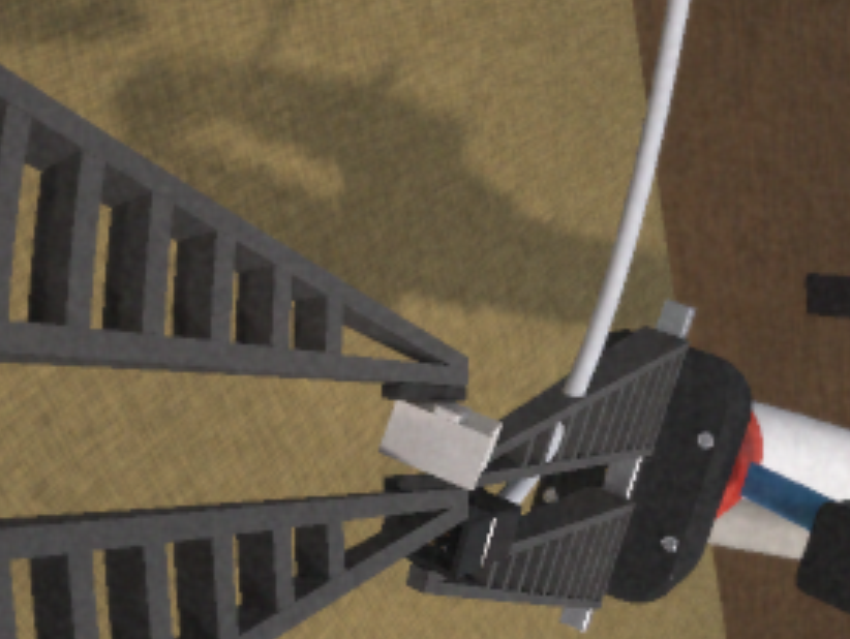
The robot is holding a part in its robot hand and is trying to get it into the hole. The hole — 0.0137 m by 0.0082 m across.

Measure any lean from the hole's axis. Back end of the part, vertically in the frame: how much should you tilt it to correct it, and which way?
7°, up
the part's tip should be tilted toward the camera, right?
yes
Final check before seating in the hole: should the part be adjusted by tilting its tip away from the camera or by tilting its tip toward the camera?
It should be adjusted by tilting its tip 16° toward the camera.
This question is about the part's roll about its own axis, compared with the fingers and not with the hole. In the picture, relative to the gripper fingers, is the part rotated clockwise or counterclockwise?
It's rotated clockwise.
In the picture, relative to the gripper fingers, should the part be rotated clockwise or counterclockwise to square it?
It should be rotated counterclockwise.
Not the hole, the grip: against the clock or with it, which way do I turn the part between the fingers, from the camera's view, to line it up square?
against
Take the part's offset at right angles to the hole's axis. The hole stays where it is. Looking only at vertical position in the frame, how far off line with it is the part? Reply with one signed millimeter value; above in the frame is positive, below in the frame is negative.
+16 mm
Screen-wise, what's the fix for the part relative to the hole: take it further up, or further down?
Take it further down on the screen.
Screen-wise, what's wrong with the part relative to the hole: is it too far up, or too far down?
It's too far up on the screen.
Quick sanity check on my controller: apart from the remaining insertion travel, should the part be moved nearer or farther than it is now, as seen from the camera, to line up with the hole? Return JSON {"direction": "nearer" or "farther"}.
{"direction": "farther"}
